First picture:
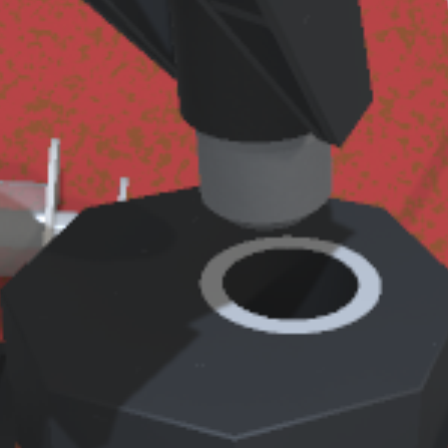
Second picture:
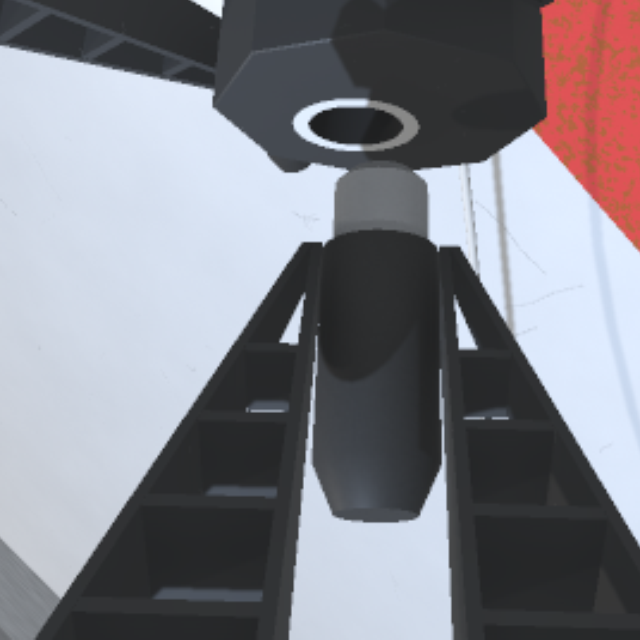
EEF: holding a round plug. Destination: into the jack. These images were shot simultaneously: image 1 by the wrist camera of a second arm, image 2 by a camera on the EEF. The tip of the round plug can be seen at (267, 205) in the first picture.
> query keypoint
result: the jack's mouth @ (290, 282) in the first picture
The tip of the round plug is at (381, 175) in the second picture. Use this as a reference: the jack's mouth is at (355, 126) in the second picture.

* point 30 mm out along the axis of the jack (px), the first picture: (295, 53)
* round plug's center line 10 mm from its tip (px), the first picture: (263, 132)
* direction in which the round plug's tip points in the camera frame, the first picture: [0.05, 0.86, 0.52]
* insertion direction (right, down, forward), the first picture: [0.00, 0.88, 0.47]
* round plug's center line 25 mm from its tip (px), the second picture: (379, 318)
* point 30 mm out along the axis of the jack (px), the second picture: (349, 296)
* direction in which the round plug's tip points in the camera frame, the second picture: [0.02, -0.85, 0.53]
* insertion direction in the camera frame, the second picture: [0.03, -0.89, 0.46]
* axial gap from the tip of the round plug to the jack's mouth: 8.7 mm
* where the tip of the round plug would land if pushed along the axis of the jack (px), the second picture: (382, 128)
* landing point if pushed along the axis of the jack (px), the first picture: (266, 266)
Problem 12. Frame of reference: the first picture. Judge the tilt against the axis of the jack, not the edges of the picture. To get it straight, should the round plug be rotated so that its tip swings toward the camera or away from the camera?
Toward the camera
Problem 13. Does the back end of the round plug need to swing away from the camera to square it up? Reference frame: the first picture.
Yes
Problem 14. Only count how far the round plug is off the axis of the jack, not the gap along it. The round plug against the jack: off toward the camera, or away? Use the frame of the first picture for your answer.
away
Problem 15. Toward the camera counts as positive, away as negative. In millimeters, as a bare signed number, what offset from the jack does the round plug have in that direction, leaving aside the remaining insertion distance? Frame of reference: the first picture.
-3.7
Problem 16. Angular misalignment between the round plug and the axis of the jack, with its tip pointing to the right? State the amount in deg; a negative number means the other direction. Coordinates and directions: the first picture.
3.0
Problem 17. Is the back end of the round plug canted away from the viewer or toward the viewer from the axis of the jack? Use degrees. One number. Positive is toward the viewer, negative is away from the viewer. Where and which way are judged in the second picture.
4.2
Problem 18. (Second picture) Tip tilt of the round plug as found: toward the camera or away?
As found, the tip is tilted 4.2° away from the camera.
